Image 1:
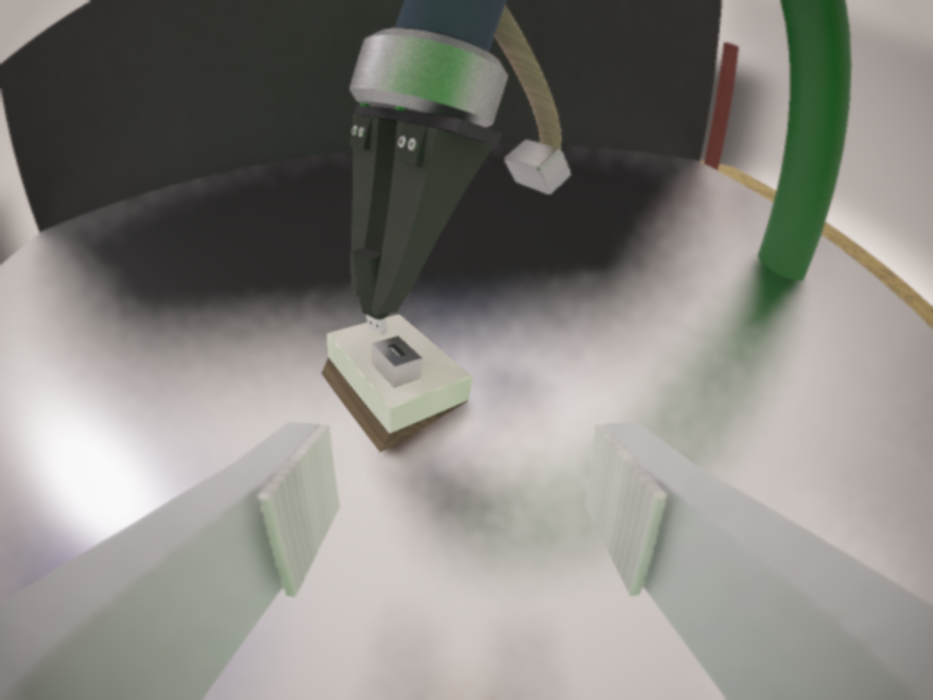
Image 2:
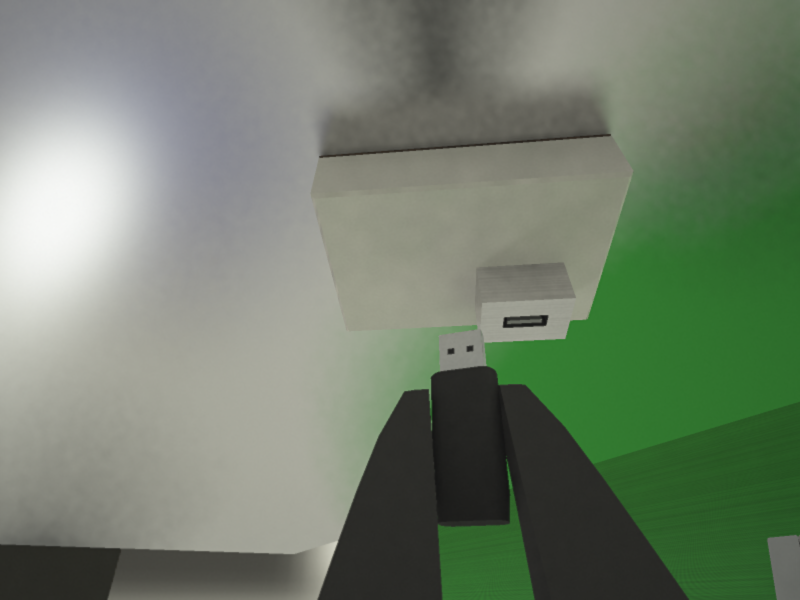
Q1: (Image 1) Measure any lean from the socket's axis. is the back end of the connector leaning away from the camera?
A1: no
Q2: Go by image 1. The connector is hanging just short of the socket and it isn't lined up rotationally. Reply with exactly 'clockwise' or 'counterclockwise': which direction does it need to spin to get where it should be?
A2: clockwise
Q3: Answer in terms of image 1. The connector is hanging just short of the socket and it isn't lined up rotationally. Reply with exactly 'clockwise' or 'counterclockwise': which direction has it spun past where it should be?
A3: counterclockwise
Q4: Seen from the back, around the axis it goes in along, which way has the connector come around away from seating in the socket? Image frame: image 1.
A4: Counterclockwise
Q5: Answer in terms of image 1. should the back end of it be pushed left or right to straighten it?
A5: right
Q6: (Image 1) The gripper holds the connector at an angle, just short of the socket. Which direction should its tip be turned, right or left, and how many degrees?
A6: Left, 9 degrees
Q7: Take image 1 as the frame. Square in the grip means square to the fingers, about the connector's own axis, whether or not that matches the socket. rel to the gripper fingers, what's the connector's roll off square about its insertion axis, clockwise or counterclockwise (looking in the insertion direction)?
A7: counterclockwise
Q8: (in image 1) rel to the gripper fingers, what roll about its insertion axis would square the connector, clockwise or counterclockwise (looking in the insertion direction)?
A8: clockwise
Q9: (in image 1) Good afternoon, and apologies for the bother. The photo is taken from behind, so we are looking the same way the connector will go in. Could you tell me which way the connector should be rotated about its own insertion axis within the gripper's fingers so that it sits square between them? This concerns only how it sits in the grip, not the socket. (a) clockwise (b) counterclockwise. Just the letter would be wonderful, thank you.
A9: a
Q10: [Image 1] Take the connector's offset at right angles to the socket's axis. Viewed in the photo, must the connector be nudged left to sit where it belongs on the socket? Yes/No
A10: No
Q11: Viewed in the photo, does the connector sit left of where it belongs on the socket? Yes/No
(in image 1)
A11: Yes
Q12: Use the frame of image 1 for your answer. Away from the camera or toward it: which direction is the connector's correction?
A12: Toward the camera.
